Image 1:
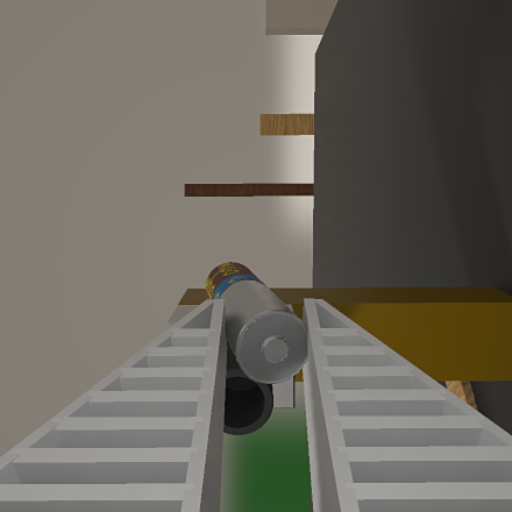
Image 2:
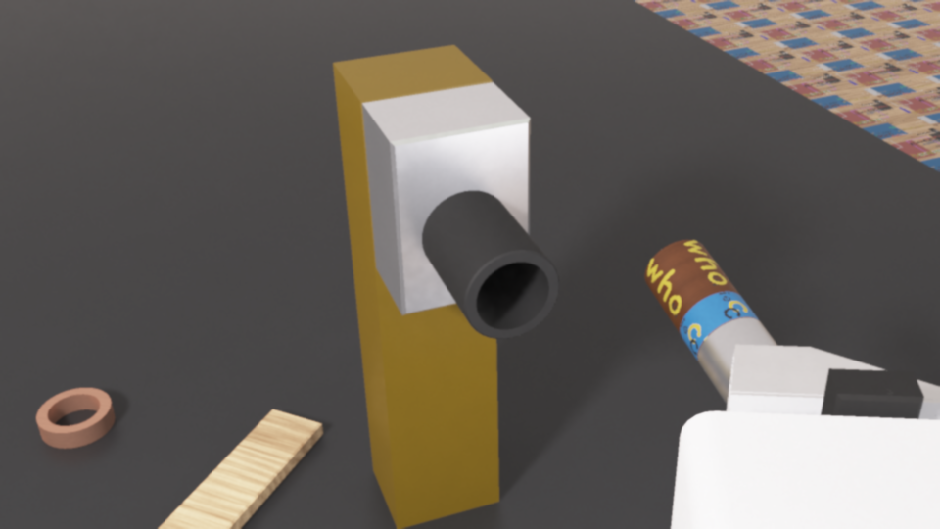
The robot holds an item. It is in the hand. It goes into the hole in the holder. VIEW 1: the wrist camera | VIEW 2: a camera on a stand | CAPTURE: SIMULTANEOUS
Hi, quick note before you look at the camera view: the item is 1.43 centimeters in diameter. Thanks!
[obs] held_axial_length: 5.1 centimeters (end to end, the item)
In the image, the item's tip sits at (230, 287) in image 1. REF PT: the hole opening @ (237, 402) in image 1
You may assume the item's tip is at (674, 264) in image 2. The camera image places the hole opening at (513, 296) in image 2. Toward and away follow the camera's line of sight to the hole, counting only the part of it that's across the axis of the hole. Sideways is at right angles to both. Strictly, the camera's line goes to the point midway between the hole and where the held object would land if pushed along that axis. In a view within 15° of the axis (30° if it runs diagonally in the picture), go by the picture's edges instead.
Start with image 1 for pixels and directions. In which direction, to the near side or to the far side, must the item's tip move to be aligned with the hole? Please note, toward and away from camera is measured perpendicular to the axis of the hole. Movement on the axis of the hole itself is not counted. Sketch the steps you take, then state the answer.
Image 1: tip at (230, 287), hole at (237, 402)
Image 2: tip at (674, 264), hole at (513, 296)
Let g be the gap along the axis, d the offset away from image 1's camera, and s the offset to the right in image 1
s ≈ -6.4 mm
In image 1 it looks -30.6 mm out along the axis: 0.43 g + 0.9 d + 0.04 s = -30.6
In image 2 it looks 14.9 mm out along the axis: 0.62 g - 0.48 d + 0.62 s = 14.9
Solving: g = 3.2 mm, d = -35.2 mm
=> far side
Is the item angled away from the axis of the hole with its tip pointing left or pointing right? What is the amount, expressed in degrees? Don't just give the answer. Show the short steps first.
Tip at (230, 287)
50 mm back along its center line: (274, 348)
If it were straight, that would be at (216, 347)
The difference has a component of 57.9 px right
At about 5.5 px/mm, that's 57.9 / 5.5 = 10.5 mm
Its rear end leans asin(10.5 / 50) = 12° that way, so its tip points left
=> left, 12°
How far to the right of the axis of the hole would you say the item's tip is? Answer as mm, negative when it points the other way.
-6.4
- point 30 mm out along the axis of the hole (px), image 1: (232, 458)
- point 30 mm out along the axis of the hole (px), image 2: (573, 378)
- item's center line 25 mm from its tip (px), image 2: (733, 347)
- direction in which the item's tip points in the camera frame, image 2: [-0.32, -0.65, 0.69]
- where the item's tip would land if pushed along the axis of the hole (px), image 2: (667, 257)
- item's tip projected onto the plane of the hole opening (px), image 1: (231, 284)
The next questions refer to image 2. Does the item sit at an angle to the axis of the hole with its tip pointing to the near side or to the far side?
near side
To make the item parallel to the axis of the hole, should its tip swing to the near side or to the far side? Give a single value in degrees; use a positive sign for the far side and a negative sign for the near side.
10
